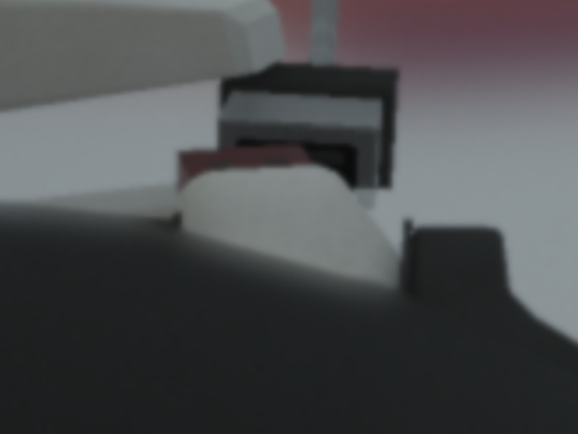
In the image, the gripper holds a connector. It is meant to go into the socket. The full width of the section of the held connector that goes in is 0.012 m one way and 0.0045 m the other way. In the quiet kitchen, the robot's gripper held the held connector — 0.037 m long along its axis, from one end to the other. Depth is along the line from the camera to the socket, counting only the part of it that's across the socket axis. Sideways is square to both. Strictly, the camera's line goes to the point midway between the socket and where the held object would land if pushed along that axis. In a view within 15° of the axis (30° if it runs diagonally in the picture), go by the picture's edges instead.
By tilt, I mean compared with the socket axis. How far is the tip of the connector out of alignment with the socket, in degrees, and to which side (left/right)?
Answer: 17 degrees, left
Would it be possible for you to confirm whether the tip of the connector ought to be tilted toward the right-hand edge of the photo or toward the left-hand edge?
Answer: It ought to be tilted toward the right-hand edge.
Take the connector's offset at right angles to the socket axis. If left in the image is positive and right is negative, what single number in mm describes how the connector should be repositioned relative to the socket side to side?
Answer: -5.2 mm
